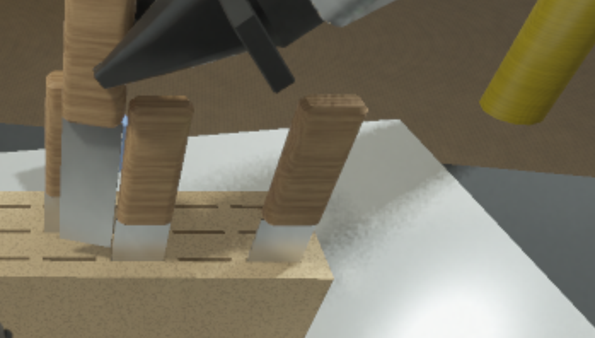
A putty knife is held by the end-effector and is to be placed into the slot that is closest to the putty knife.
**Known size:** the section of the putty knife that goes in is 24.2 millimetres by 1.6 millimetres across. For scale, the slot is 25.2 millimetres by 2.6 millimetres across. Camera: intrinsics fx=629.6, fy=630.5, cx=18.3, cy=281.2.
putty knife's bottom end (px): (84, 242)
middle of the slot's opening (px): (69, 258)
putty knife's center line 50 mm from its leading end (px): (90, 148)
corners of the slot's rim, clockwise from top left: (43, 256), (96, 257), (96, 261), (43, 260)
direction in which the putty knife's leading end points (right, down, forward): [0.02, 0.72, 0.70]
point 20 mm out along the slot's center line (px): (71, 227)
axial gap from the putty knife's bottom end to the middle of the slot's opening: 10.6 mm
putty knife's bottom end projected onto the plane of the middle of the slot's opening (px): (83, 258)
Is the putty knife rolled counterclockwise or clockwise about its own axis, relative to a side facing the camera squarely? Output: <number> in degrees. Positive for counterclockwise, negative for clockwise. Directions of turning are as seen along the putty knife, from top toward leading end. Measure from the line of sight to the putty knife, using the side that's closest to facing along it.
-10
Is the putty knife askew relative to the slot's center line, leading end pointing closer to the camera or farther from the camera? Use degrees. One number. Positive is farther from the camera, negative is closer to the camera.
-3
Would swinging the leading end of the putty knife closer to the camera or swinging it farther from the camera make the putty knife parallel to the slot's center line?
farther
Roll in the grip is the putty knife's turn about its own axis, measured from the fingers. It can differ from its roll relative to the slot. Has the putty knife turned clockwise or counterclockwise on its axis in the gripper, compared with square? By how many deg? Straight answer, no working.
clockwise, 15 degrees
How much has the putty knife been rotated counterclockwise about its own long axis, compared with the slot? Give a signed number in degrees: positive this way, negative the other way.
-15
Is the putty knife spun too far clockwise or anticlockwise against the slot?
clockwise
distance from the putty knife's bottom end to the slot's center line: 6.6 mm
